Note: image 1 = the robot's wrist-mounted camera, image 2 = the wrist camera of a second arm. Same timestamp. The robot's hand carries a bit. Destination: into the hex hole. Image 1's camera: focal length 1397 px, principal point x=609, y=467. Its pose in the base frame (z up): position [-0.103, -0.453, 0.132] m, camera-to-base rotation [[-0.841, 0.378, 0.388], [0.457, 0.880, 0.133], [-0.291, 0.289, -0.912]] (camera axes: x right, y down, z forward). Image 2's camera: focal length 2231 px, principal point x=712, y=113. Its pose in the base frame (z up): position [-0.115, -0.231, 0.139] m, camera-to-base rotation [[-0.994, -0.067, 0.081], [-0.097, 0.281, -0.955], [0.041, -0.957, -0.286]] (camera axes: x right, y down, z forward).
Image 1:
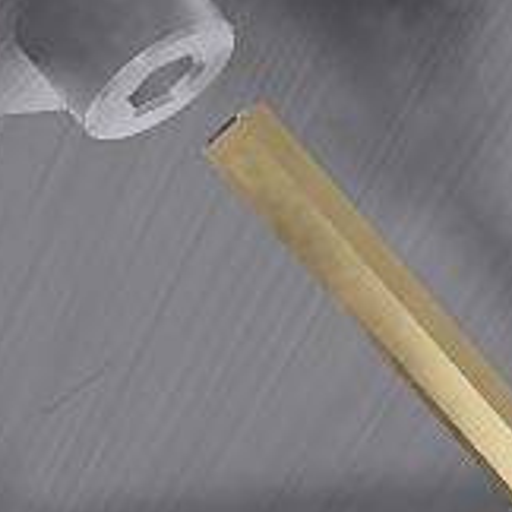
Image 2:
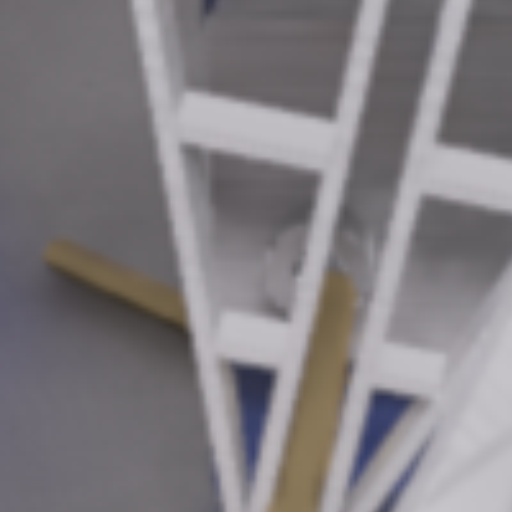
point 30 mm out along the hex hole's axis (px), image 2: x=298, y=373

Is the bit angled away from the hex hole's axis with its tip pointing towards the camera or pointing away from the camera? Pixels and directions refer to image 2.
towards

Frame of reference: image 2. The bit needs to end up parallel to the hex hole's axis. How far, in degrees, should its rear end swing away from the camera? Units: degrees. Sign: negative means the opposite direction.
-11.5

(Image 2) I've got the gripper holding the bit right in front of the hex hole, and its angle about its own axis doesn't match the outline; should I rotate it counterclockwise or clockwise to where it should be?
Rotate it 12.4° counterclockwise.

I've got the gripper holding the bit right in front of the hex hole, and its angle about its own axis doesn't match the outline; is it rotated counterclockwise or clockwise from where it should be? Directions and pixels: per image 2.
It's rotated 12.4° clockwise from where it should be.
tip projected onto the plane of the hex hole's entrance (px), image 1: x=182, y=64
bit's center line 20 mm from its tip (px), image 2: x=316, y=386

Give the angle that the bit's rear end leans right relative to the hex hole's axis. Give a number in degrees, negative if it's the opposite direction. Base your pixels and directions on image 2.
-0.3
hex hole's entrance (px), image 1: x=164, y=85
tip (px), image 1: x=229, y=124
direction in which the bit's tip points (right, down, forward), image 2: [-0.05, -0.47, 0.88]
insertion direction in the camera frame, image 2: [-0.10, -0.29, 0.95]
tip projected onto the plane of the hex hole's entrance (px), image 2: x=336, y=272
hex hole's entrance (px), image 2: x=317, y=274
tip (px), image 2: x=334, y=288
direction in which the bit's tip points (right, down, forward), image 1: [-0.63, -0.74, -0.25]
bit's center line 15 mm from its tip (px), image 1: x=370, y=285
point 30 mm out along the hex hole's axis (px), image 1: x=422, y=412
